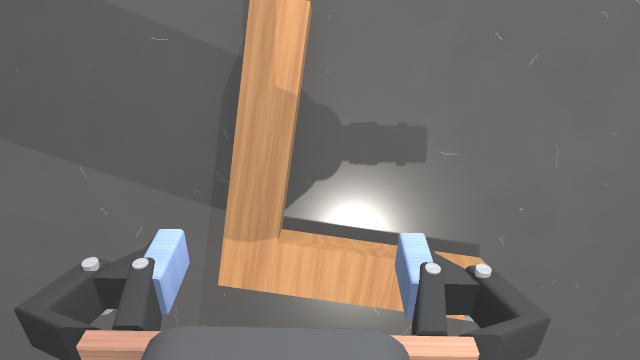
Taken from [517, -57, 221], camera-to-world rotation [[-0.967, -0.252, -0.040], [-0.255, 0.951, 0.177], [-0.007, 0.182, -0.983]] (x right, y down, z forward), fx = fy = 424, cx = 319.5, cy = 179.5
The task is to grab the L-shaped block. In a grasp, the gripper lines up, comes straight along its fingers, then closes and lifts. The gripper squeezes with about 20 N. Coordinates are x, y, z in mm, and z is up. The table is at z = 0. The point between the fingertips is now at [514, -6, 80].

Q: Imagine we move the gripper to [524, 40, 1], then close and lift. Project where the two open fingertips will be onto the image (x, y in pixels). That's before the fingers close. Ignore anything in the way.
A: [198, 271] and [330, 273]

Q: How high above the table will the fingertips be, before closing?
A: 1 mm

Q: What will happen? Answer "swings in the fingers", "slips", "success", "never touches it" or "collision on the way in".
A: collision on the way in

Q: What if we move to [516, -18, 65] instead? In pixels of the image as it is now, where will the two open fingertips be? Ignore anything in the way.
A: [201, 202] and [394, 205]

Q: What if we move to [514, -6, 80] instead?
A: [187, 246] and [396, 250]
